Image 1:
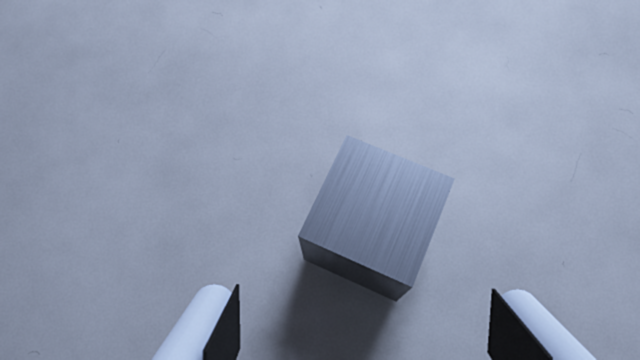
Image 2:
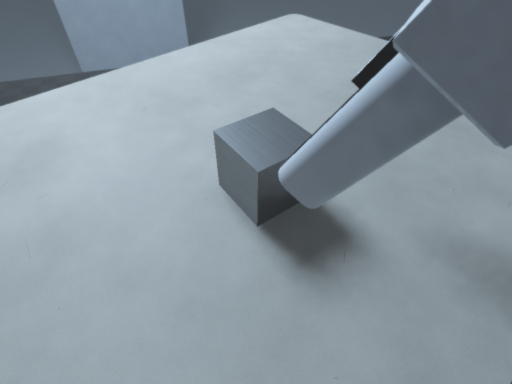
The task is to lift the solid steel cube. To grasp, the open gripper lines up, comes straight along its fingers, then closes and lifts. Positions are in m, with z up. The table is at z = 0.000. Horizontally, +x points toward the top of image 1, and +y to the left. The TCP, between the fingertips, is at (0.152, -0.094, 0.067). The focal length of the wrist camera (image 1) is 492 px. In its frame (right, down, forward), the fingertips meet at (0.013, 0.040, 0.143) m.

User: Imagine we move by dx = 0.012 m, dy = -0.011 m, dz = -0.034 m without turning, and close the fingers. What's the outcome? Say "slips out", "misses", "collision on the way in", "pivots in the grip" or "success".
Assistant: slips out

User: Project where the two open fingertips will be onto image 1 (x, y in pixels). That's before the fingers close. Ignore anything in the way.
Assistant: (288, 289) and (488, 292)

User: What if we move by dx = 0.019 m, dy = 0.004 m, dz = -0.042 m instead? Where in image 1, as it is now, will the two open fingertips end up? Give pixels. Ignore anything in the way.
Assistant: (252, 275) and (440, 278)

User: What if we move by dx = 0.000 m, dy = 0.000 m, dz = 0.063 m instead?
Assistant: (177, 284) and (604, 291)

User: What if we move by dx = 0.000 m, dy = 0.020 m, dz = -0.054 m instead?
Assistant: (211, 327) and (394, 331)

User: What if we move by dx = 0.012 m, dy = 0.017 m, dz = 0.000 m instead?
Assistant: (185, 275) and (426, 279)
